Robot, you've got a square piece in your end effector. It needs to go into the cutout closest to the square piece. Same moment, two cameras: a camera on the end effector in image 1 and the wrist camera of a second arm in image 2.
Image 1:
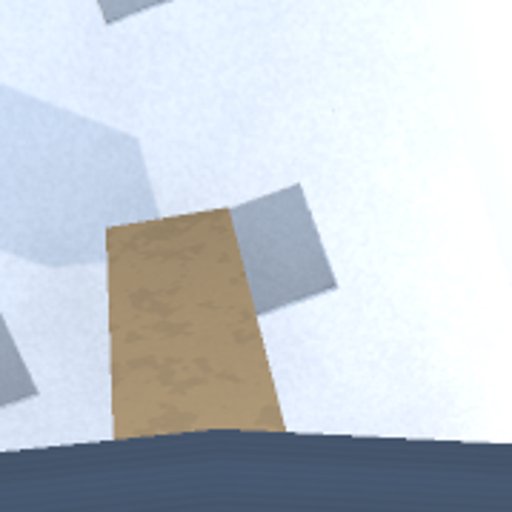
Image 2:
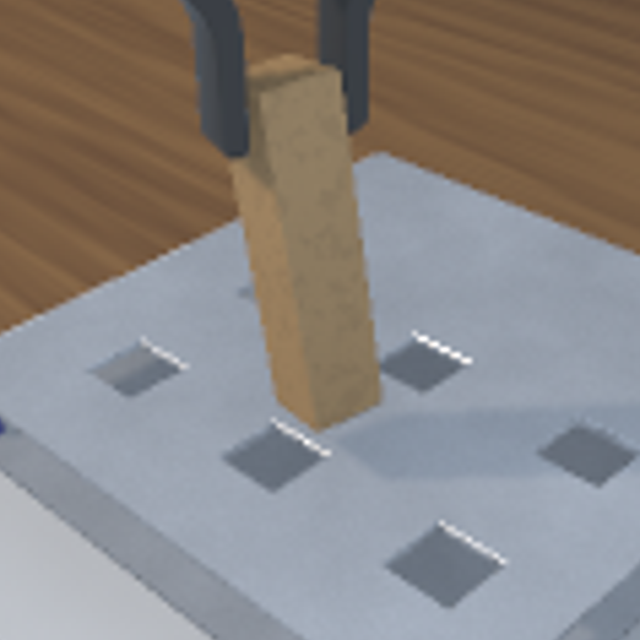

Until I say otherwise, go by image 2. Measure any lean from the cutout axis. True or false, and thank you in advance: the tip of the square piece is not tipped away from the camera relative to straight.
True

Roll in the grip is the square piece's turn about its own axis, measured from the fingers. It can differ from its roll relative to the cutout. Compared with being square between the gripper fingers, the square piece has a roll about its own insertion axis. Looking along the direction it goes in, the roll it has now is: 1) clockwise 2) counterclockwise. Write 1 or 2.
2

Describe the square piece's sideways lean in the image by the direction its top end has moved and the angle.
Left, 7.1°

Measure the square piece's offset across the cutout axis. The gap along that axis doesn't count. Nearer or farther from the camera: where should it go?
nearer

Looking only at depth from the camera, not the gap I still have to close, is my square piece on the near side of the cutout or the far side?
It's on the far side.

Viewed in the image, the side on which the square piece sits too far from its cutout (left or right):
Right

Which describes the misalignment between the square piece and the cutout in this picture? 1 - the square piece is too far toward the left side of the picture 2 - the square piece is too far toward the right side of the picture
2

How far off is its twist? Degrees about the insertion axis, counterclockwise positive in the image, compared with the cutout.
-12.4
